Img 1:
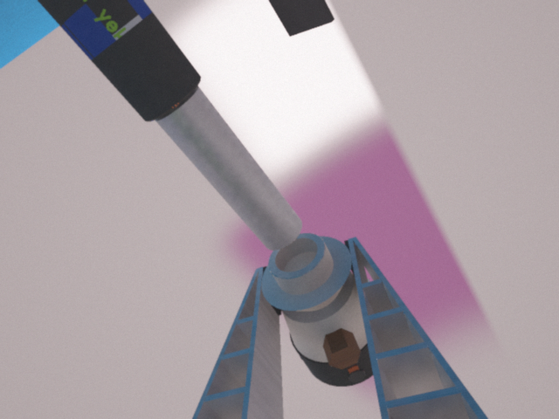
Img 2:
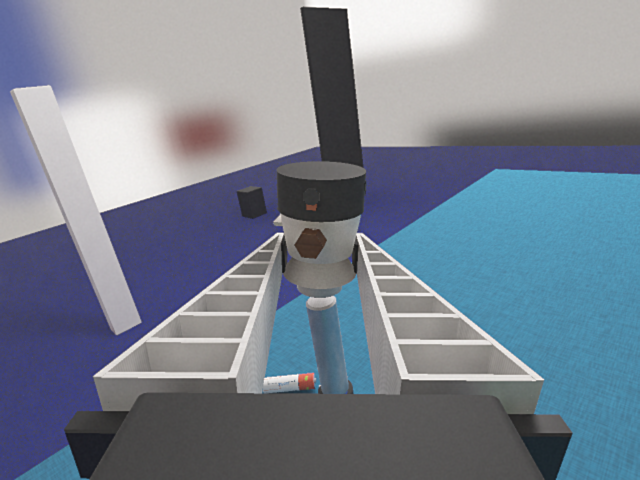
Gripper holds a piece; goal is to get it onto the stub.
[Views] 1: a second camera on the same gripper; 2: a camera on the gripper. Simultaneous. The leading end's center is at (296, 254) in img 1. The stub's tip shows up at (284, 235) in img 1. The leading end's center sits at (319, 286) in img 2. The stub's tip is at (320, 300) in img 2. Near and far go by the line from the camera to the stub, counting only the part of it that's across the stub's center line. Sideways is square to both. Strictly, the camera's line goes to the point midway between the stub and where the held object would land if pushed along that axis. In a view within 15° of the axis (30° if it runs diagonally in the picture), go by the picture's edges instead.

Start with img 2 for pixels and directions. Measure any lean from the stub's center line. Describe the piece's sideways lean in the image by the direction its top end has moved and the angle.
Right, 9°
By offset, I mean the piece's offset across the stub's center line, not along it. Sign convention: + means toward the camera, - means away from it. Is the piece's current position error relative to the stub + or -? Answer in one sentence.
The error is +.
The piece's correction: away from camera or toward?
Away from the camera.
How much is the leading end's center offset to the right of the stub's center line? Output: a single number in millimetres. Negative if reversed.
0.5
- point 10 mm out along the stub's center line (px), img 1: (298, 252)
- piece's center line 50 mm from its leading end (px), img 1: (338, 331)
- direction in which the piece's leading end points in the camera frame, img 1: [-0.40, -0.74, -0.55]
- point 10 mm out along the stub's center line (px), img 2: (317, 283)
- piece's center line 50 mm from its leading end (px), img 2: (321, 190)
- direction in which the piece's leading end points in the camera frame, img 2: [-0.01, 0.93, 0.38]
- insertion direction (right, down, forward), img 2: [0.14, 0.92, 0.38]
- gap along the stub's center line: 8.9 mm
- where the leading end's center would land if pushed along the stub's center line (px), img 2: (321, 301)
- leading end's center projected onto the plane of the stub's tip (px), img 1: (283, 238)
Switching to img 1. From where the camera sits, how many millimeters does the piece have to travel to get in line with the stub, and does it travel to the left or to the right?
1.3 mm, to the right
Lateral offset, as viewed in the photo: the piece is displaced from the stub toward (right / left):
Left
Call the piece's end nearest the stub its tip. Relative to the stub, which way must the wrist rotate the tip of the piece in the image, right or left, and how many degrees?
Left, 8 degrees
